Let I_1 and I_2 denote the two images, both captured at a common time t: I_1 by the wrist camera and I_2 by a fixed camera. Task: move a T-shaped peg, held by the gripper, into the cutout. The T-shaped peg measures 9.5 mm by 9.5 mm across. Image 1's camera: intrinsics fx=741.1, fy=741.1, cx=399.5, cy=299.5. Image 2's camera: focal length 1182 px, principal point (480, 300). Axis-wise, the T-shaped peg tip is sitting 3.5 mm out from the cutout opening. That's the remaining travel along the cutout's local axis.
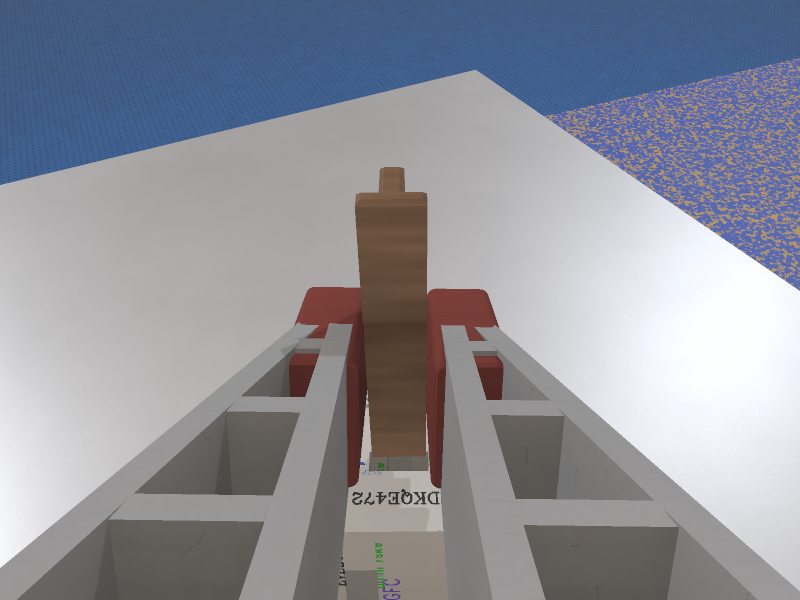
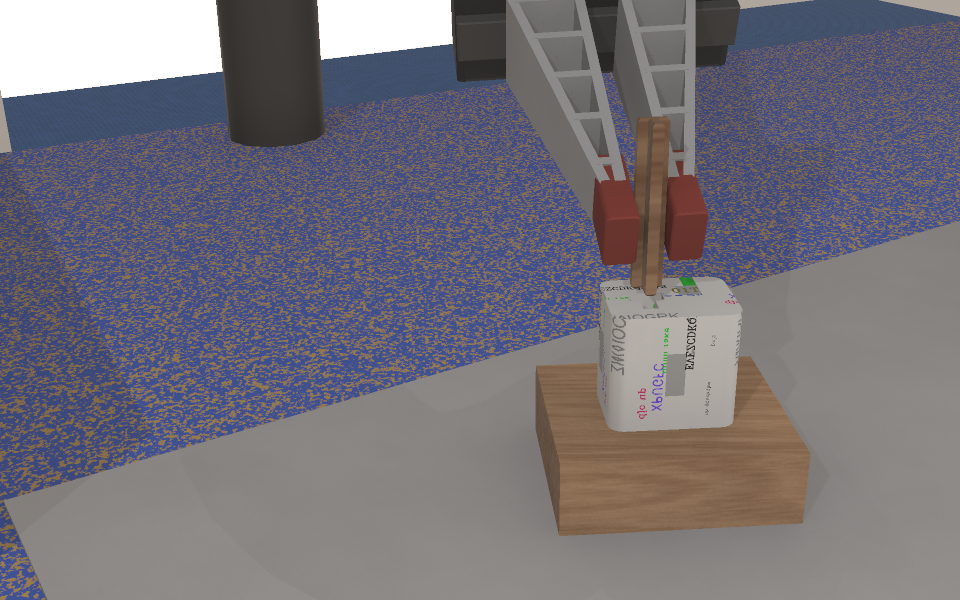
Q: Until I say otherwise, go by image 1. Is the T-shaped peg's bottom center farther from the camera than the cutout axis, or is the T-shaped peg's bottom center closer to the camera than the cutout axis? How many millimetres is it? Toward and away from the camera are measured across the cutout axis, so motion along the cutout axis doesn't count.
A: closer, 0.7 mm

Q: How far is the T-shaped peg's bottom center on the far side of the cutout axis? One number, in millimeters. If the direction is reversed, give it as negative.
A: -0.7
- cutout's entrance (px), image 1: (399, 446)
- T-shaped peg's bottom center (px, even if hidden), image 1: (399, 437)
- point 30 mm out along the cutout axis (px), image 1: (395, 329)
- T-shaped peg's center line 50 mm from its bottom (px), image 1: (392, 208)
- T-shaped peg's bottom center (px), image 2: (647, 290)
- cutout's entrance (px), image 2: (648, 301)
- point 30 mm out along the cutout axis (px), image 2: (652, 210)
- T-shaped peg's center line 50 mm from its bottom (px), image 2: (655, 134)
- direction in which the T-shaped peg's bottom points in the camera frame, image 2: [0.01, 0.91, 0.41]
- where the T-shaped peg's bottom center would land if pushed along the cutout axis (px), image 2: (647, 300)
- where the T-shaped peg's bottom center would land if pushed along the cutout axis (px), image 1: (399, 449)
